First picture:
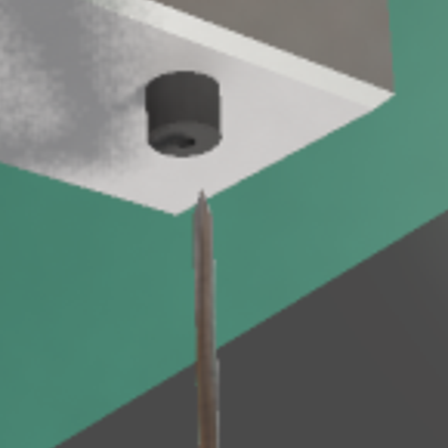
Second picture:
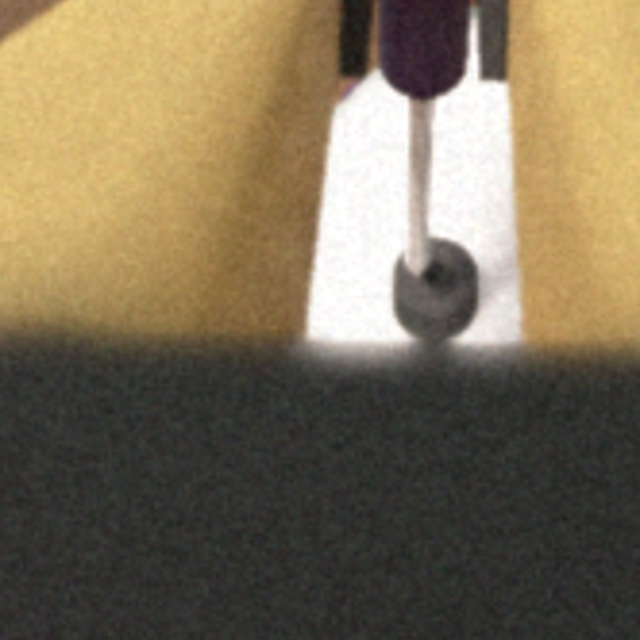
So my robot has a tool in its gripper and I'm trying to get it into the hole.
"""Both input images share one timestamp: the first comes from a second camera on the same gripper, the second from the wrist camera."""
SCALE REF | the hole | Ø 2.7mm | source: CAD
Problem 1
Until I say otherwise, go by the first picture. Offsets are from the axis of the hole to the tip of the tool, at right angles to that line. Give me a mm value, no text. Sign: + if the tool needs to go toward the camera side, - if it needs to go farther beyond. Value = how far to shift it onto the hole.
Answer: -3.9

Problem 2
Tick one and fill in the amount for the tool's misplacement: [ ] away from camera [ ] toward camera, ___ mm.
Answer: Toward camera, 3.9 mm

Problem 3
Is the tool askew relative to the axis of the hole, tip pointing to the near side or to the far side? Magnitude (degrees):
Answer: 2.3 degrees to the far side

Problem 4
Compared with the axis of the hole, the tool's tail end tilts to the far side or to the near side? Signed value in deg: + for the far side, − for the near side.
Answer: -2.3

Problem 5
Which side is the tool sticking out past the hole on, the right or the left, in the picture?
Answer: right

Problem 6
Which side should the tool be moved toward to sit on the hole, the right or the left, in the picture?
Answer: left
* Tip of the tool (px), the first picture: (201,190)
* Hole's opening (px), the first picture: (184,142)
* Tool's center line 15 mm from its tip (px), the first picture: (205,322)
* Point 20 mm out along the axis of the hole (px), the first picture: (190,314)
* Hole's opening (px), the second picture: (435,273)
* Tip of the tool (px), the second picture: (416,274)
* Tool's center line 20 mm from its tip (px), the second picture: (419,176)
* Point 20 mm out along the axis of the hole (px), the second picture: (438,170)
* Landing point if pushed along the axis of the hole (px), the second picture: (416,312)
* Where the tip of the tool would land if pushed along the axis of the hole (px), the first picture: (199,125)
